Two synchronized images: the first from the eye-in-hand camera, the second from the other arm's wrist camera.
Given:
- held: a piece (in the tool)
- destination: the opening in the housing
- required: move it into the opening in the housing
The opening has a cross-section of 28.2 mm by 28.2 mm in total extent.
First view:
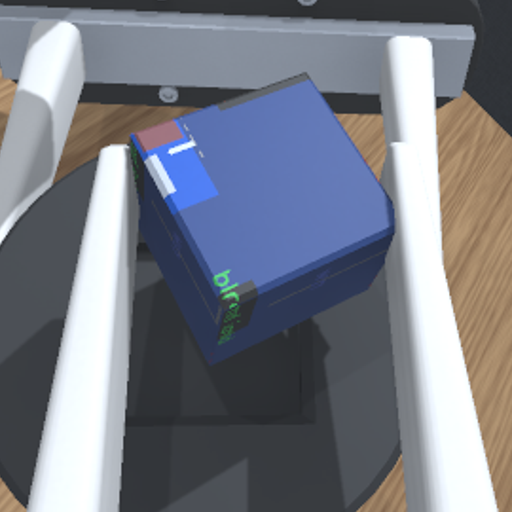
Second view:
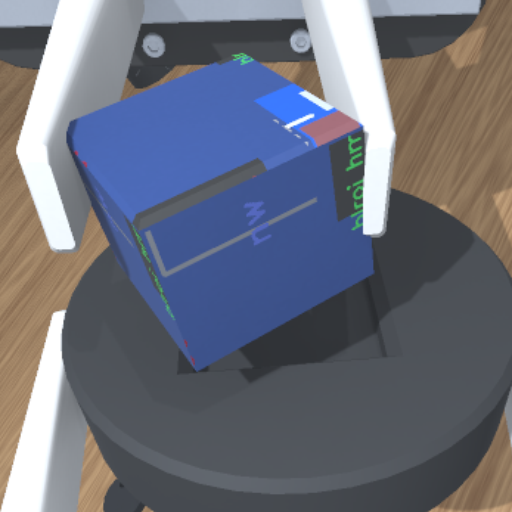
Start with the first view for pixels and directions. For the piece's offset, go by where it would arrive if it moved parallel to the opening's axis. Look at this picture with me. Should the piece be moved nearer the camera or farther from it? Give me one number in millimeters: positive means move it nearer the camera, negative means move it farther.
+7 mm

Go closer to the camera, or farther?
Closer.

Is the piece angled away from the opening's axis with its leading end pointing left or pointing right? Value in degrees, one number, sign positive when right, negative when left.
-6

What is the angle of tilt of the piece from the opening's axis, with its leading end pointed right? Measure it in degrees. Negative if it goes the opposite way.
-6

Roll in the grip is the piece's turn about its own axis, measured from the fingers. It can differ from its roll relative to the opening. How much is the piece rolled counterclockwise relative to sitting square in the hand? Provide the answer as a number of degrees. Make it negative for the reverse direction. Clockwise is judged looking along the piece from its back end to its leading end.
28

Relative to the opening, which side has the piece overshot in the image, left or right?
Right

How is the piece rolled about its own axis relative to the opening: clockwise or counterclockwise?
counterclockwise

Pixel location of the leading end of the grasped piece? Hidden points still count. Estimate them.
[248, 252]

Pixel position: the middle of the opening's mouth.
[209, 321]

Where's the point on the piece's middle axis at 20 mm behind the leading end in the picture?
[267, 185]

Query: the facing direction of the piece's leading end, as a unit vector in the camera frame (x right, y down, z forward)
[-0.16, 0.49, 0.85]

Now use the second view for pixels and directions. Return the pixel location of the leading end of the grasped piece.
[240, 271]

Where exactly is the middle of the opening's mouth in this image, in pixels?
[284, 291]

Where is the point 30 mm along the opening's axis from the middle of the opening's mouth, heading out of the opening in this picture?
[271, 105]

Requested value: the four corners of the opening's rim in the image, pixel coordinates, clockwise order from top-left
[197, 244], [359, 232], [388, 347], [190, 363]

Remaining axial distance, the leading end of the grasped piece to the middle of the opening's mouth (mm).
10 mm

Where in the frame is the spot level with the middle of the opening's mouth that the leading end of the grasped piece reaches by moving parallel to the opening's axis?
[247, 325]

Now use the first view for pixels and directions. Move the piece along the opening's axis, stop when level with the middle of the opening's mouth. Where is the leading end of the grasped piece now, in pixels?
[247, 278]
